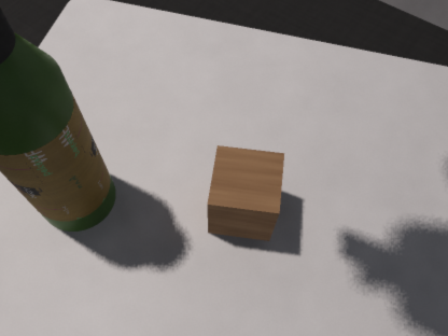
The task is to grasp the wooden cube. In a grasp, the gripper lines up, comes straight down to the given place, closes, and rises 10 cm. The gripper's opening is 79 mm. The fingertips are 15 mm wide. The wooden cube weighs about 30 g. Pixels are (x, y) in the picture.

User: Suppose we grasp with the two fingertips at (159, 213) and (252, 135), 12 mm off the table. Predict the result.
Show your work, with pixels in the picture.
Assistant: Way in: clear.
The fingers overlap it by 24 mm from their tips.
They only catch its edge, so the first finger pushes it aside.
Answer: A finger catches its edge, and pushes it aside.
